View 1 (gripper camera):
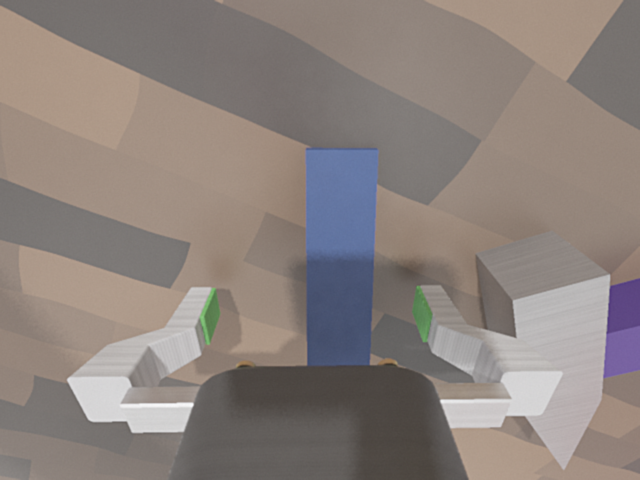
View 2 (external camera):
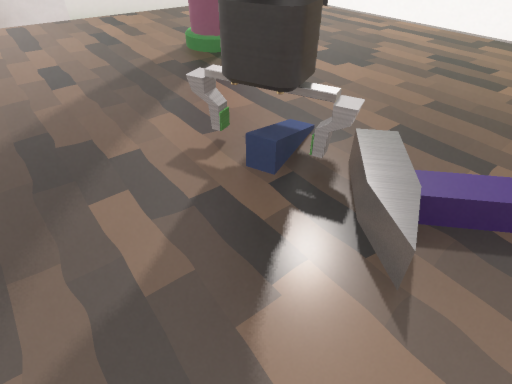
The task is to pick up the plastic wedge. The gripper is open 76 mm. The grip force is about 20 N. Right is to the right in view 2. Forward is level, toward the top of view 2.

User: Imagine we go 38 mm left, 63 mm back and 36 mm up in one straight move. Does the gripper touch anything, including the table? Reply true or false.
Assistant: false
